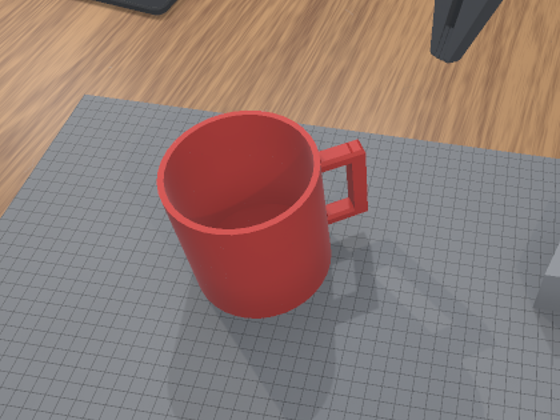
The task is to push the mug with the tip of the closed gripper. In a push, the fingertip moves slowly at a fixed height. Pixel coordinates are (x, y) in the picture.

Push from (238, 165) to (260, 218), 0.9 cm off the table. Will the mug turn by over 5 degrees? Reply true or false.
false
